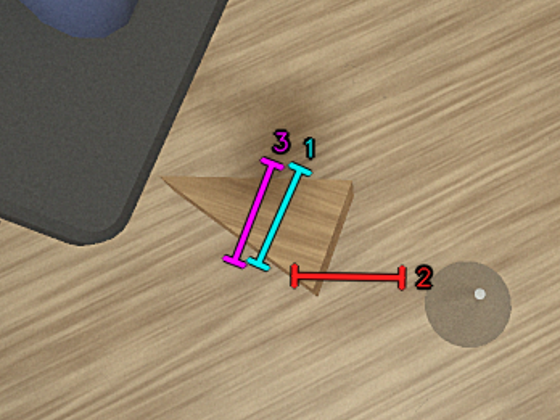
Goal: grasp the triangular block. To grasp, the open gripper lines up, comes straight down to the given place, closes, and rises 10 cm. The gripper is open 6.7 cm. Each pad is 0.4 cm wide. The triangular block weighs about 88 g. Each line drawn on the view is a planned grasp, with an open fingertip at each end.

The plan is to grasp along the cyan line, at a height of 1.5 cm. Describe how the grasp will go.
It's held firmly, and lifts cleanly.
